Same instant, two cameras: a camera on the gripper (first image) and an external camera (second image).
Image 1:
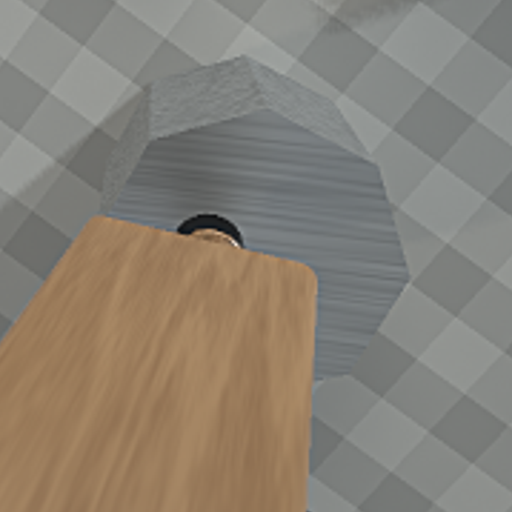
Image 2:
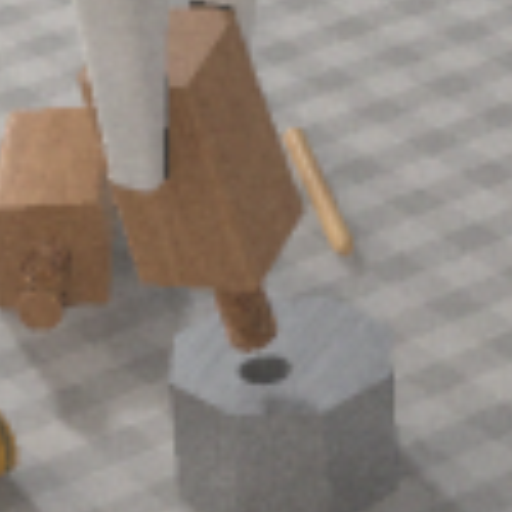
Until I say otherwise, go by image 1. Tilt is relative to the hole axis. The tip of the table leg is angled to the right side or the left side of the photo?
It is angled to the right side.
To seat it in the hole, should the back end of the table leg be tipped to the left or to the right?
right
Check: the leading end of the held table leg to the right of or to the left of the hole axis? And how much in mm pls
0.3 mm right
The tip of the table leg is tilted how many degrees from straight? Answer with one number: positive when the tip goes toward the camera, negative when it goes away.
-9°
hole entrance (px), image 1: [207, 247]
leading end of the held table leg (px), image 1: [212, 264]
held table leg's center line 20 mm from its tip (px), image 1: [188, 338]
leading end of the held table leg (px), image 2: [254, 336]
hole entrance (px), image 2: [264, 369]
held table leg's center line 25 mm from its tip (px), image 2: [220, 237]
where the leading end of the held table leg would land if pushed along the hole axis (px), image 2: [256, 368]
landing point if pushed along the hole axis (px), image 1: [208, 236]
